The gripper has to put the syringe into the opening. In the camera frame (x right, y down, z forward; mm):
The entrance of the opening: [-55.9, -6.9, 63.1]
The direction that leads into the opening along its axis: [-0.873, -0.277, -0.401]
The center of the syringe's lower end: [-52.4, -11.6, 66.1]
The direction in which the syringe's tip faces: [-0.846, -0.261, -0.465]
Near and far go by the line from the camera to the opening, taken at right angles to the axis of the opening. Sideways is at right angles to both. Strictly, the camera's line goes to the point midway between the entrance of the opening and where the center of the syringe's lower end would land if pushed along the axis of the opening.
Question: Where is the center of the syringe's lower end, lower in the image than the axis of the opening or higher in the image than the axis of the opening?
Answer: higher

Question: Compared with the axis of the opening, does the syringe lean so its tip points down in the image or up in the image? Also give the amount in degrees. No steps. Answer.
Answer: down, 1°

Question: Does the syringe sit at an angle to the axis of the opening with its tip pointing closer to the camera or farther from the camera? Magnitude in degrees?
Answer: closer, 4°

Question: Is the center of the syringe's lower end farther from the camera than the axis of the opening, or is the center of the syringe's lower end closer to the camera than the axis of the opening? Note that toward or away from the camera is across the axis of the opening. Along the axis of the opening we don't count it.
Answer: farther
